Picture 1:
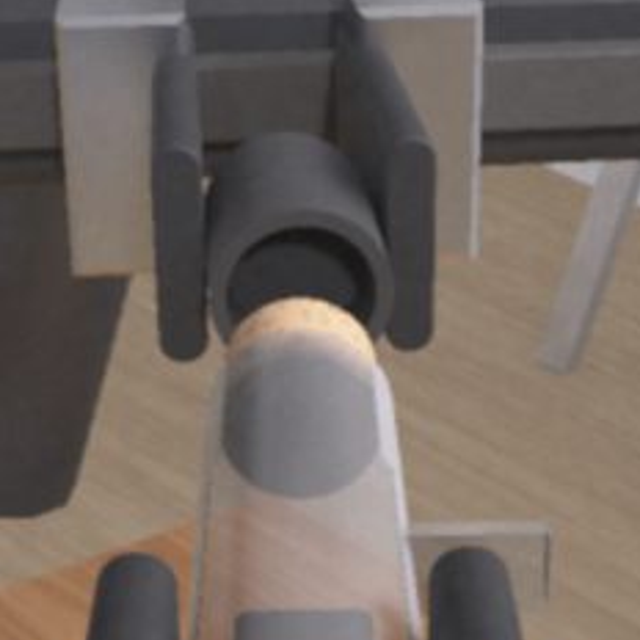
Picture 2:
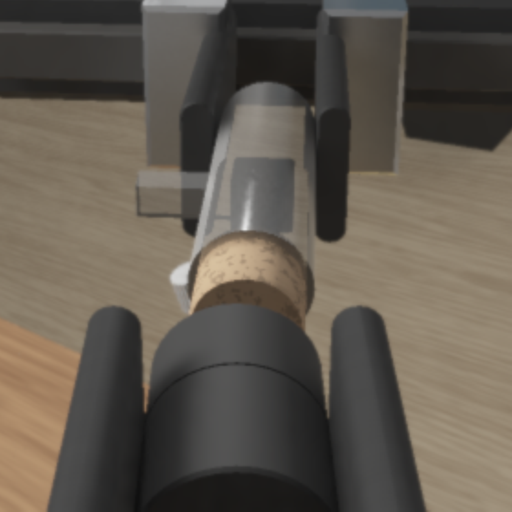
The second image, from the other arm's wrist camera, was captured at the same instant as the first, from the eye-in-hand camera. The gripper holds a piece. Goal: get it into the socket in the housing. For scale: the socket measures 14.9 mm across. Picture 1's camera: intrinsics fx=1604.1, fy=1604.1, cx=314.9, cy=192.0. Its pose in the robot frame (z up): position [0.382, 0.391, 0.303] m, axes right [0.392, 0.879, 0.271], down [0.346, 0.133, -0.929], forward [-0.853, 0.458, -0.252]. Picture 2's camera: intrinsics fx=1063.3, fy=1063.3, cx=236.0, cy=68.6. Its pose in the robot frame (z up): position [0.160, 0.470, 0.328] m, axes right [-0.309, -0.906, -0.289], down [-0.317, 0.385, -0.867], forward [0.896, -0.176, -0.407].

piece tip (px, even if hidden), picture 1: x=299, y=364
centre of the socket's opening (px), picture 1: x=301, y=296
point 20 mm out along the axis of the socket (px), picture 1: x=320, y=391
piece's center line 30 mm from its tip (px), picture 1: x=302, y=550
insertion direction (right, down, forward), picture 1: [-0.09, -0.35, 0.93]
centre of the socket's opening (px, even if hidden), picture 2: x=236, y=376
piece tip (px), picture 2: x=246, y=327
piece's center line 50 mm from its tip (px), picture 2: x=265, y=148
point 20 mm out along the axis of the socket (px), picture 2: x=236, y=275
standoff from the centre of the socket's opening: 11 mm
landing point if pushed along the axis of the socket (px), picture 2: x=247, y=389
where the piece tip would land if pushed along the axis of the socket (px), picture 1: x=290, y=312

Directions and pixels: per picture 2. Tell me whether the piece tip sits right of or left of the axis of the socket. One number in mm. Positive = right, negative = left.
1

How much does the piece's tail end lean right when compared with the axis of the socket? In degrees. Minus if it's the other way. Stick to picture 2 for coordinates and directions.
4

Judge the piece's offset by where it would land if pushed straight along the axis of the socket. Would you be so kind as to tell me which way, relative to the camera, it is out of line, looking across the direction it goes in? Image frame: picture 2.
Away from the camera

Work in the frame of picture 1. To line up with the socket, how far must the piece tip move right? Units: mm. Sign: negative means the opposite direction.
1

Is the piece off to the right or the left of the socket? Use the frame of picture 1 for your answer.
It's off to the left.
